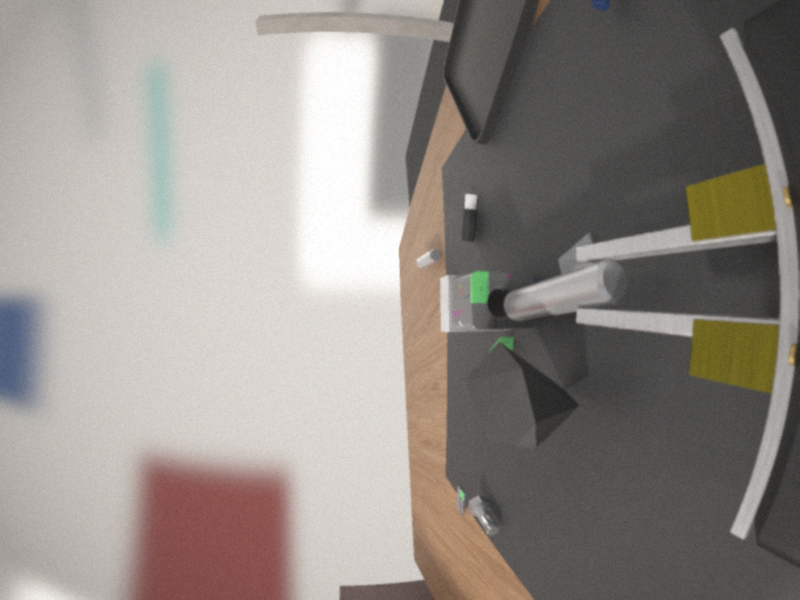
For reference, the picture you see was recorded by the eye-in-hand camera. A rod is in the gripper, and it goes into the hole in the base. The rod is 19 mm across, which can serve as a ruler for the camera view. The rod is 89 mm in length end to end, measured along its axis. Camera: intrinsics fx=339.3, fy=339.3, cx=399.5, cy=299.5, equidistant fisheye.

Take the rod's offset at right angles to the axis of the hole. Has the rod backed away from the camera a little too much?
Yes
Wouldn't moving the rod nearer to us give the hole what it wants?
Yes
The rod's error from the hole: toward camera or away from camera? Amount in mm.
Away from camera, 3.4 mm.
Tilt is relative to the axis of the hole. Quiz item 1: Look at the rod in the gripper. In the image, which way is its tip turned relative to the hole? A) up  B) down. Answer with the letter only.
B
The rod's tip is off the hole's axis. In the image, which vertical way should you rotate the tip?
Up
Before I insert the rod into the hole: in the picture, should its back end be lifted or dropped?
Dropped
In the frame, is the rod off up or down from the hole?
down
